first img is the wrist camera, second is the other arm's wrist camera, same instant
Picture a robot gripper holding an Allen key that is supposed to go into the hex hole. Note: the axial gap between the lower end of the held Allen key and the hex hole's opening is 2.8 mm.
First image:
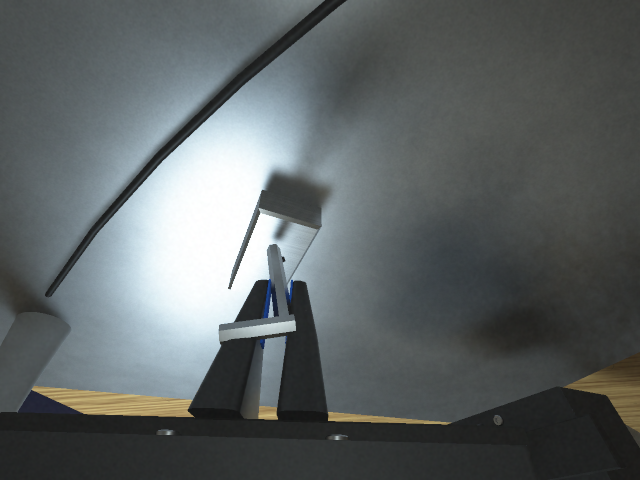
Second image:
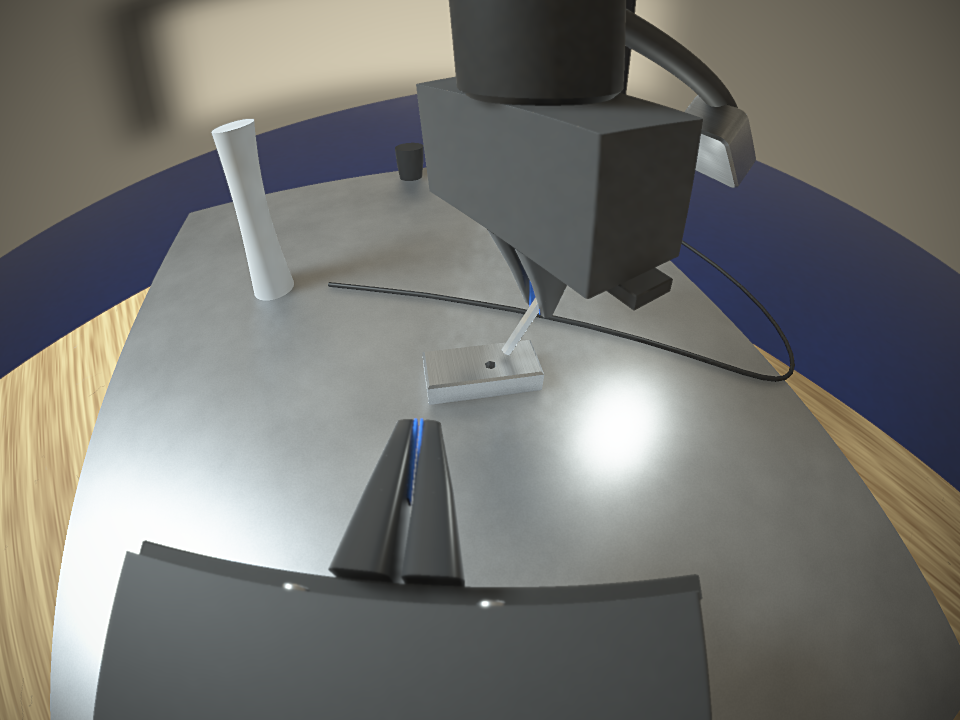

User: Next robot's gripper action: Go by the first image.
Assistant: Tilt the Allen key's back end 7° left and 24° farther from the camera, pivoting on its tip. Twist it 22° clockwise, as seen from its back end. Move the Allen key 2.9 mm right and 9.6 mm farther from the camera. Then slide it straight in.
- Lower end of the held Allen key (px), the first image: [273, 249]
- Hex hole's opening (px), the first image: [279, 259]
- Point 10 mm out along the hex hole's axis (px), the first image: [277, 278]
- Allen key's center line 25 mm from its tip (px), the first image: [278, 280]
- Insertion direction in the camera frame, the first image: [-0.01, -0.72, 0.70]
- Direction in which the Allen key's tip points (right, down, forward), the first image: [-0.19, -0.38, 0.90]
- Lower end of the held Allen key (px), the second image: [506, 351]
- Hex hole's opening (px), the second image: [490, 364]
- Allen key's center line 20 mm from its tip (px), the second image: [525, 322]
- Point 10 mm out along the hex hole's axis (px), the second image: [491, 349]
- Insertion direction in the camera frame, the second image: [0.00, 0.72, 0.69]
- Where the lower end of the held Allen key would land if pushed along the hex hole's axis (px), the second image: [505, 355]
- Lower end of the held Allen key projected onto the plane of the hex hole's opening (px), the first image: [273, 244]
